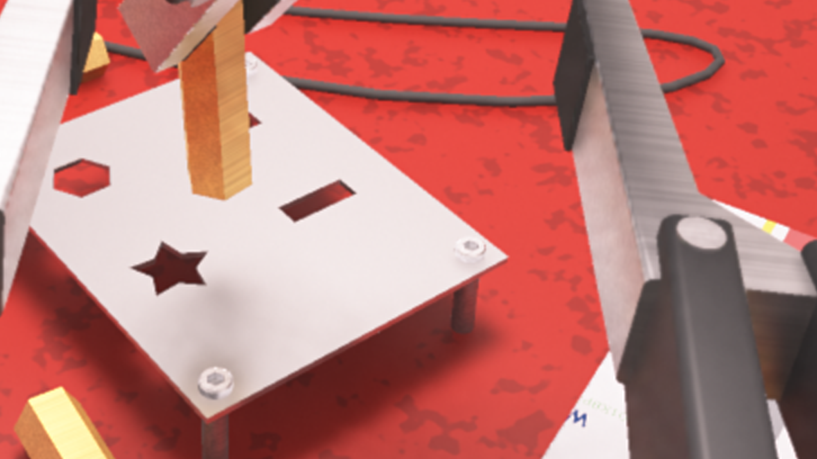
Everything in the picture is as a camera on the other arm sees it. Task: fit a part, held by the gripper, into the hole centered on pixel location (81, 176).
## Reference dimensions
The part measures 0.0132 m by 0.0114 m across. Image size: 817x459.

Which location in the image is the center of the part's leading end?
(219, 177)
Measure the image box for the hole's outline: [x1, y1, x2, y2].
[53, 158, 110, 196]
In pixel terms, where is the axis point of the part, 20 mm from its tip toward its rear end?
(214, 96)
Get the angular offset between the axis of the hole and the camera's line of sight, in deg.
52
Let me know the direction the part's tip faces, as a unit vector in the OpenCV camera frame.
[-0.01, 0.81, 0.59]
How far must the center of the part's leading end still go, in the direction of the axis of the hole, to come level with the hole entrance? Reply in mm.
26 mm
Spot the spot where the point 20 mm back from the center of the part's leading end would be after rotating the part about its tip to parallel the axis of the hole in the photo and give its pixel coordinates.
(220, 90)
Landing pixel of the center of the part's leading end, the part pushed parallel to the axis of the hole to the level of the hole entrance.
(219, 281)
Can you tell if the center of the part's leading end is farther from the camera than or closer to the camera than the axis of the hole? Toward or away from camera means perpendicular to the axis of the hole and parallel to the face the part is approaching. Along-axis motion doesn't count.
closer
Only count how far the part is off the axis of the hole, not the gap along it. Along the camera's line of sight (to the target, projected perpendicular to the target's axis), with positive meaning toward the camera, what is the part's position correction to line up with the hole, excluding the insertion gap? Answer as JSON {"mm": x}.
{"mm": -35}
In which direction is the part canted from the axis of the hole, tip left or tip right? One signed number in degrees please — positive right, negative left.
+3
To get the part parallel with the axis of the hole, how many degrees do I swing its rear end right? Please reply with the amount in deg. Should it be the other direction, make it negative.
+3
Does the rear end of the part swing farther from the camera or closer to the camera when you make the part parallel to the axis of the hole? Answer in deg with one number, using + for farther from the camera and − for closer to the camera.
+5
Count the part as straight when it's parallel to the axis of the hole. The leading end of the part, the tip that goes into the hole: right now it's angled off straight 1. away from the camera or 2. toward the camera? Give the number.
1
